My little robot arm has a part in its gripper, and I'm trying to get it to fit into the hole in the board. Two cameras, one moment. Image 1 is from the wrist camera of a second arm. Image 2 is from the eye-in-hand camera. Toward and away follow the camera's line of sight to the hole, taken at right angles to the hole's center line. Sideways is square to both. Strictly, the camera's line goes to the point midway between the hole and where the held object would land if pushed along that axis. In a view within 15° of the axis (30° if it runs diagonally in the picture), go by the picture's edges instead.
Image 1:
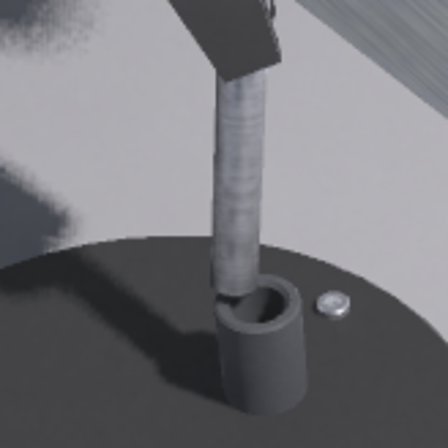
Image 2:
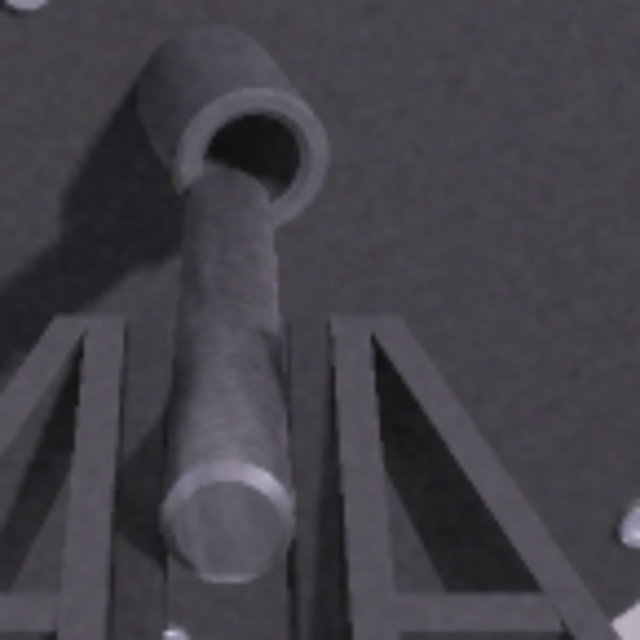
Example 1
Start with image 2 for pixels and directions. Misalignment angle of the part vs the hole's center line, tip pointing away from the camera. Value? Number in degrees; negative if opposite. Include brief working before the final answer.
Tip at x=227, y=209
50 mm back along its center line: x=227, y=515
If it were straight, that would be at x=465, y=615
The difference has a component of 188.9 px toward the camera
At about 18.31 px/mm, that's 188.9 / 18.31 = 10.3 mm
Its tail end leans asin(10.3 / 50) = 12° that way, so its tip points away from the camera
Answer: 12
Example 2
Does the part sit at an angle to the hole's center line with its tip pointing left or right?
Right
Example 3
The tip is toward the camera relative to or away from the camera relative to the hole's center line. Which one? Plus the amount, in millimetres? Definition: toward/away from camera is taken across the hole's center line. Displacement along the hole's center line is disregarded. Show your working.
Image 2: tip at x=227, y=209, hole at x=253, y=165
Image 1: tip at x=233, y=288, hole at x=257, y=301
Let g be the gap along the axis, d the offset away from image 2's camera, and s the offset to the right in image 2
s ≈ -3.0 mm
In image 2 it looks 1.5 mm out along the axis: 0.42 g + 0.91 d + 0.02 s = 1.5
In image 1 it looks 1.9 mm out along the axis: 0.73 g - 0.33 d - 0.6 s = 1.9
Solving: g = 0.8 mm, d = 1.4 mm
Answer: Away, 1.4 mm
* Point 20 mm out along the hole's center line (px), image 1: x=245, y=175
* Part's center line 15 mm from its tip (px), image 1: x=237, y=179
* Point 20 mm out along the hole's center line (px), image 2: x=331, y=284
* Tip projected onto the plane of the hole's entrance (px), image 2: x=225, y=205
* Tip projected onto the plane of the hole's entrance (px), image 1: x=234, y=292
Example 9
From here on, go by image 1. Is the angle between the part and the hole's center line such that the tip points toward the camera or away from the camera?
Toward
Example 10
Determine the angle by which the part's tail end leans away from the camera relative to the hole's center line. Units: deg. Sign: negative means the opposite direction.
12
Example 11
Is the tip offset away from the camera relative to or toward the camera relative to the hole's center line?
Away
